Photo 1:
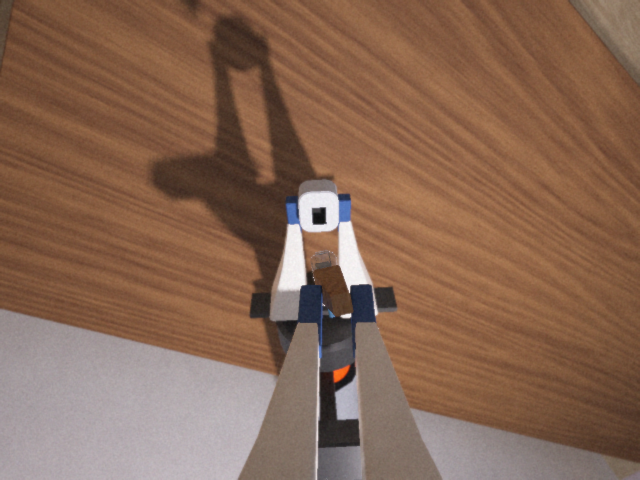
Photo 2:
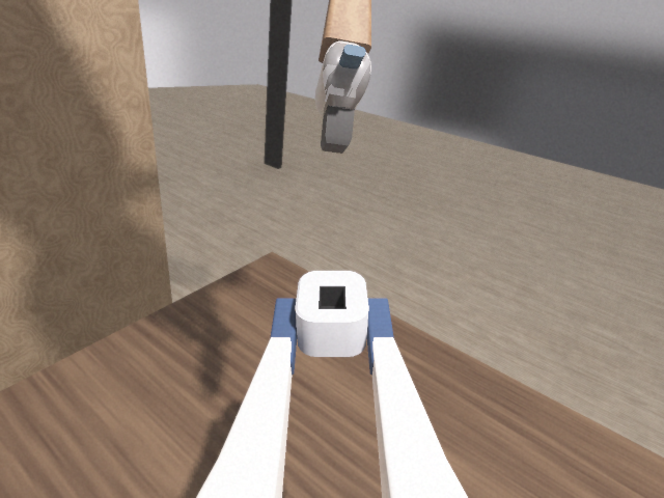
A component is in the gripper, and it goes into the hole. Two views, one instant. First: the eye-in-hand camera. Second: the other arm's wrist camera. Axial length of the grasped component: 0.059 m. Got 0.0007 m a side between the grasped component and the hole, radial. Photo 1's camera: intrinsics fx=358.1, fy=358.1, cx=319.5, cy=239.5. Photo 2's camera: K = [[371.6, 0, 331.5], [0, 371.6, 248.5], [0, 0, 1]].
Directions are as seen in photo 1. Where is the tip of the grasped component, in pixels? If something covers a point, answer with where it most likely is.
(323, 271)
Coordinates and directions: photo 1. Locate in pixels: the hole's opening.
(319, 216)
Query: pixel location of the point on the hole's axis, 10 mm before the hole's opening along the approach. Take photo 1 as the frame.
(319, 225)
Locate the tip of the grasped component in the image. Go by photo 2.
(334, 148)
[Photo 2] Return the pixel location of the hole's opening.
(332, 296)
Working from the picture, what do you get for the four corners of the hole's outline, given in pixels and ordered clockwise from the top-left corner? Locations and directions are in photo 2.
(320, 286), (344, 286), (345, 308), (319, 308)
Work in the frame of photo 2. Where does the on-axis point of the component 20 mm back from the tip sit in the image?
(341, 72)
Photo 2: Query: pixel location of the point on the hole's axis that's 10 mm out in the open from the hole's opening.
(332, 272)
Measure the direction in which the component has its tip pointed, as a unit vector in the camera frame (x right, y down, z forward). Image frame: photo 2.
[-0.09, 1.00, 0.02]
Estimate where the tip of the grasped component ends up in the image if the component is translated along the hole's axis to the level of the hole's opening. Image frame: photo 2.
(334, 299)
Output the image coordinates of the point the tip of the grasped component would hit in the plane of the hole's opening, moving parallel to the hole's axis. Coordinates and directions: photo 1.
(320, 218)
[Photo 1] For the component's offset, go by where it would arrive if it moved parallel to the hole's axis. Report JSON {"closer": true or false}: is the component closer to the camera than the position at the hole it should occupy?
{"closer": false}
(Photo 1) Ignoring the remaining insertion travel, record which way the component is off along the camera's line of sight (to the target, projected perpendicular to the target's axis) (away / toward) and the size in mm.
Away, 1.6 mm
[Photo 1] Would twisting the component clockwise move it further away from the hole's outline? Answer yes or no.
No
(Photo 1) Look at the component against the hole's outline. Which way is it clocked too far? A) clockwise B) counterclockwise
B
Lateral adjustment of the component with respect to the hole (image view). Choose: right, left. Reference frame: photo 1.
Left
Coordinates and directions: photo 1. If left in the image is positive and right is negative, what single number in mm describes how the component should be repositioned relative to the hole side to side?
+0.6 mm
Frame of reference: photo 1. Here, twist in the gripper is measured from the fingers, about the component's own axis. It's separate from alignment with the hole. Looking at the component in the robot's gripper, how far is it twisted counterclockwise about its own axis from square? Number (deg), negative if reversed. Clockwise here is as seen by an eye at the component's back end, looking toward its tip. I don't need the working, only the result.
9.9
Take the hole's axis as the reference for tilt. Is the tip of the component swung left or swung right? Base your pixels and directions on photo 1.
It's swung left.
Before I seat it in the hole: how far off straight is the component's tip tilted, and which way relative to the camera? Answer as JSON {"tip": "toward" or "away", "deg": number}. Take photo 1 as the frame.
{"tip": "away", "deg": 29.6}
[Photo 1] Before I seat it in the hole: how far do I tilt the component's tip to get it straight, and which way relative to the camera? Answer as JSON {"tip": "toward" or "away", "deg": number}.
{"tip": "toward", "deg": 29.6}
